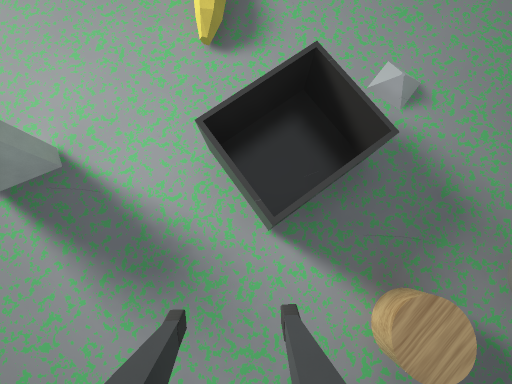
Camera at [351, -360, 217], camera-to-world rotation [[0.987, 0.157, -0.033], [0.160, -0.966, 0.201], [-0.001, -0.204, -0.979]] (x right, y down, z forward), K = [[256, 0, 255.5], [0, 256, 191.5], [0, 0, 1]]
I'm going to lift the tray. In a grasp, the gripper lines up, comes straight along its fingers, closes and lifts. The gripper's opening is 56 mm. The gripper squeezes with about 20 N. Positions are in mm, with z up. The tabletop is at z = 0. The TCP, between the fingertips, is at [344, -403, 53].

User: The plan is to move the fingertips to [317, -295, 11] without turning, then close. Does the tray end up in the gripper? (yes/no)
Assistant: yes

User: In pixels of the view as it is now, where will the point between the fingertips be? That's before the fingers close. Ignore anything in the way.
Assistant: [229, 160]

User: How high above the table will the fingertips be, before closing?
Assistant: 11 mm

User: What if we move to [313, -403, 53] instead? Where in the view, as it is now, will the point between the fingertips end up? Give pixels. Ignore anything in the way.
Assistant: [181, 307]

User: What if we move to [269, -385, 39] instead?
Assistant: [130, 262]

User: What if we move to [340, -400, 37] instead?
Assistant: [230, 303]

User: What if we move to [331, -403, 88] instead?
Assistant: [199, 333]

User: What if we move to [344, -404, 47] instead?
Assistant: [234, 315]

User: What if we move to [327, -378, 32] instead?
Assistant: [218, 264]

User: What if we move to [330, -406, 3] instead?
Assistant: [221, 299]
